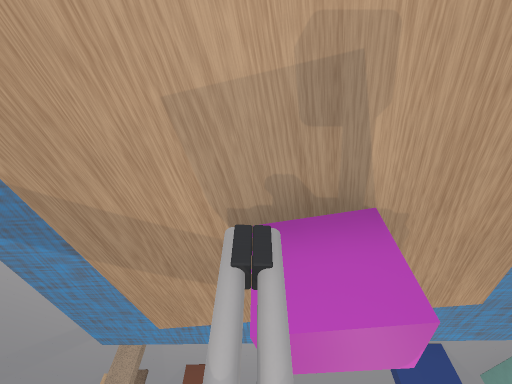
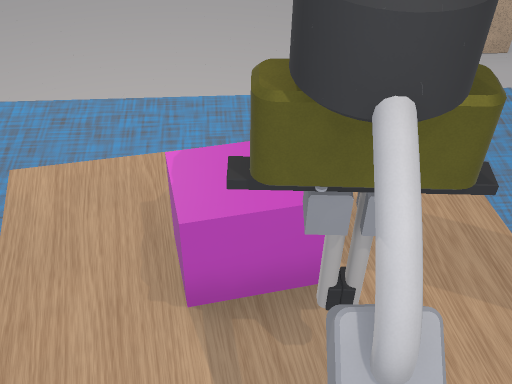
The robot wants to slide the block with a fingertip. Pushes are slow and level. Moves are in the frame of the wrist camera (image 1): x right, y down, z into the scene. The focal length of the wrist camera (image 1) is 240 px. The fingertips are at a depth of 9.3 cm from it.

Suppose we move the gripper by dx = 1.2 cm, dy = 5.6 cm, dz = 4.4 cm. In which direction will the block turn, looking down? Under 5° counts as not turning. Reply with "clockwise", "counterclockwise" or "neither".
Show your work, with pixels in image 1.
The push goes from (252, 237) to (275, 320).
In image 1, it goes mostly down.
The center of mass is at (325, 289). Projected to the push's height, it's at (334, 329).
The push's line passes left of the center of mass.
Pushing down, left of the center of mass, turns it counterclockwise.
Answer: counterclockwise

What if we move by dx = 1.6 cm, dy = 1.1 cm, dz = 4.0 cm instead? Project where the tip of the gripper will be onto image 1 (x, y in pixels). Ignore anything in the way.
(281, 244)

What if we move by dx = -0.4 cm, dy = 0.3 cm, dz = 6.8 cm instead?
(247, 223)

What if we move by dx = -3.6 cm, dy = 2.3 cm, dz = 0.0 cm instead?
(159, 298)

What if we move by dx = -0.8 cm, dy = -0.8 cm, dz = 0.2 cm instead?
(232, 215)

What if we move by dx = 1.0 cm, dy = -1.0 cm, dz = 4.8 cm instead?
(270, 204)

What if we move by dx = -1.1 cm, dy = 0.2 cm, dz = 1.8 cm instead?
(228, 233)

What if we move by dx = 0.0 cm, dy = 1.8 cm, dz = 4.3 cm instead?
(253, 254)
